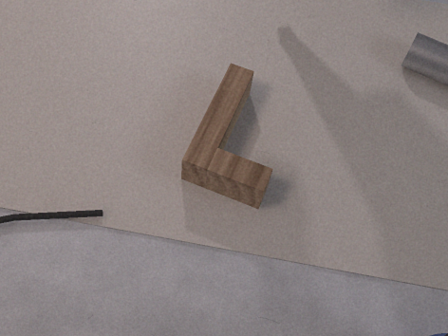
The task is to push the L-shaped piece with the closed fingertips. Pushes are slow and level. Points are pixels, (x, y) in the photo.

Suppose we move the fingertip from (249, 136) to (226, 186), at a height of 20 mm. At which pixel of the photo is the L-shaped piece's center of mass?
(224, 140)

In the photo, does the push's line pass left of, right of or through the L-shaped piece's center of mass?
Right of it

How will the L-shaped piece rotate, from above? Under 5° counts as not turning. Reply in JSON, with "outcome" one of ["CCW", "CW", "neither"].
{"outcome": "CW"}
